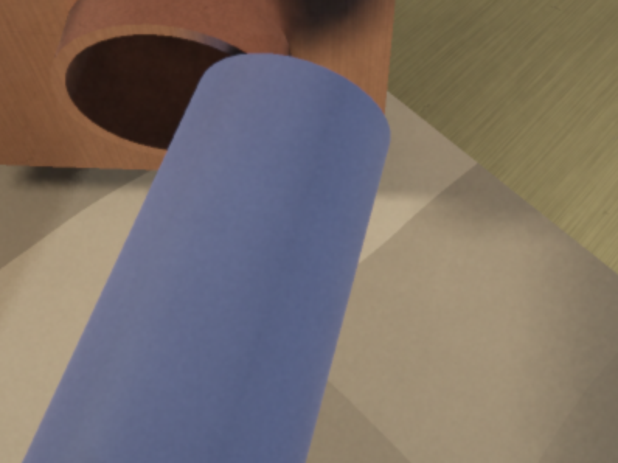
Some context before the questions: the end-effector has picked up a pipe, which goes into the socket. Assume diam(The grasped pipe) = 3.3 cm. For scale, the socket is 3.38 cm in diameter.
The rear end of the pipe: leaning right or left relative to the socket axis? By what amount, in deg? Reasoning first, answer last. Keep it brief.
Leading end at [294, 119]
50 mm back along its center line: [183, 426]
If it were straight, that would be at [263, 437]
The difference has a component of 80.5 px left
At about 7.85 px/mm, that's 80.5 / 7.85 = 10.3 mm
Its rear end leans asin(10.3 / 50) = 12° that way, so its leading end points right
So: Left, 12°
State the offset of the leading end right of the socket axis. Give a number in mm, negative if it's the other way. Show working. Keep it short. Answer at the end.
Leading end at [294, 119], socket at [171, 99]
Gap along the axis ≈ 3.5 mm
Pushed straight in, it lands at [296, 102]
Its miss has a component of 123.7 px right
Scale that way ≈ 6.07 px/mm
Offset = 123.7 / 6.07 = 20.4 mm
So: +20.4
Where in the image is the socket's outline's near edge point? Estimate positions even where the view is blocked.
[174, 36]
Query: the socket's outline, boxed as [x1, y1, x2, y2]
[65, 34, 272, 151]
